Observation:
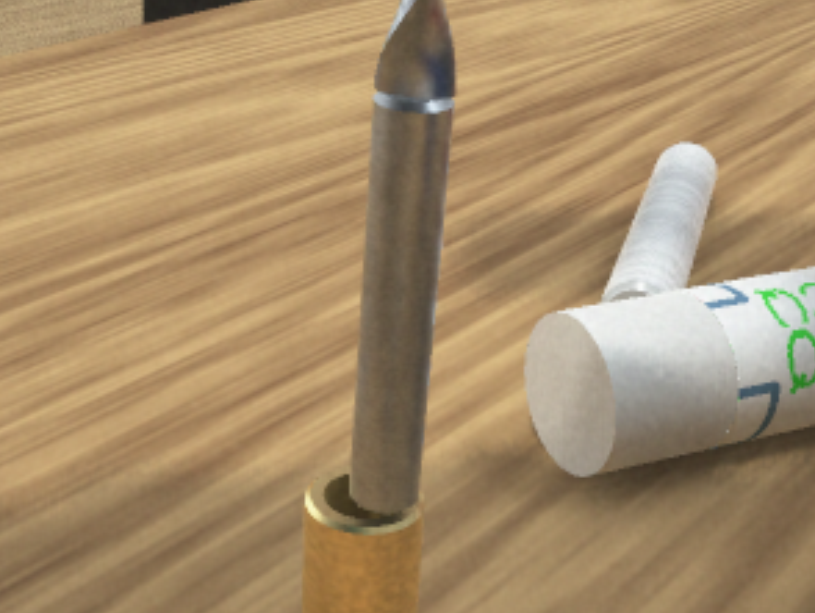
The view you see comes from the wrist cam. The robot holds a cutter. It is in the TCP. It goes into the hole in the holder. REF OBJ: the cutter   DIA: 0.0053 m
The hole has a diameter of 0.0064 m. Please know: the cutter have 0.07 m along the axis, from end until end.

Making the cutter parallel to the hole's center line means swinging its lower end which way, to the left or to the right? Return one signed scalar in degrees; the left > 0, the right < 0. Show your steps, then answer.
Lower end at (383, 497)
30 mm back along its center line: (412, 115)
If it were straight, that would be at (404, 114)
The difference has a component of 8.2 px to the right
At about 15.34 px/mm, that's 8.2 / 15.34 = 0.5 mm
Its back end leans asin(0.5 / 30) = 1° that way, so its lower end points to the left
So: -1
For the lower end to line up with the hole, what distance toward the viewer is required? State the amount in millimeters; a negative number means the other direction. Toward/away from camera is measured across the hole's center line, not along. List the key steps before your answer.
Lower end at (383, 497), hole at (364, 495)
Gap along the axis ≈ 1.1 mm
Pushed straight in, it lands at (382, 509)
Its miss has a component of 13.8 px toward the viewer
Scale that way ≈ 7.35 px/mm
Offset = 13.8 / 7.35 = 1.9 mm
So: -1.9
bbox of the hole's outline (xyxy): [323, 472, 406, 519]
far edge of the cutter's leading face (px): (383, 482)
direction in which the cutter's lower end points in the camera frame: [-0.05, 0.88, 0.47]
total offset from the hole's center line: 2.3 mm
